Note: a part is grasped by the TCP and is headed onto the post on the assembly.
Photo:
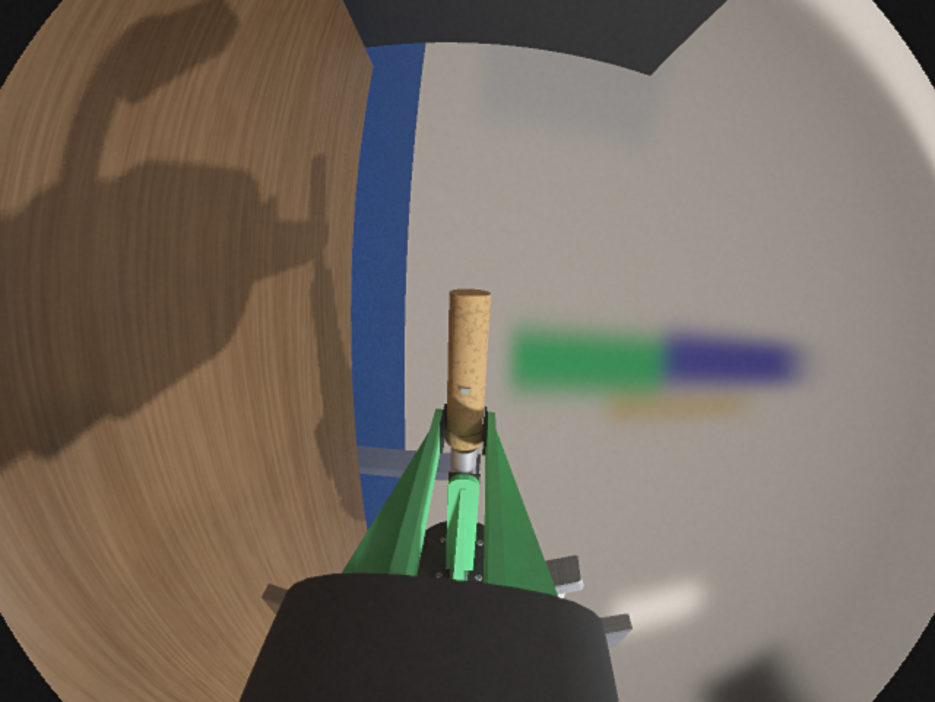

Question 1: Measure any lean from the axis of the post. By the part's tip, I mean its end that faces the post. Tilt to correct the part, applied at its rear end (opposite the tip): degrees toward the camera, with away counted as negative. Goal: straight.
7°

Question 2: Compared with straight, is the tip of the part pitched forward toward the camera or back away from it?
The tip is pitched forward toward the camera.
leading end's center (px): (464, 439)
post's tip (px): (464, 444)
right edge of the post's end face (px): (477, 445)
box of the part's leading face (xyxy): [445, 429, 482, 450]
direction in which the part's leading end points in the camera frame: [-0.04, 0.94, 0.35]
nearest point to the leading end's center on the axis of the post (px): (464, 439)
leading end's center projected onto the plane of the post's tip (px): (463, 444)
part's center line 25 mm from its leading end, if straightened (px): (465, 401)
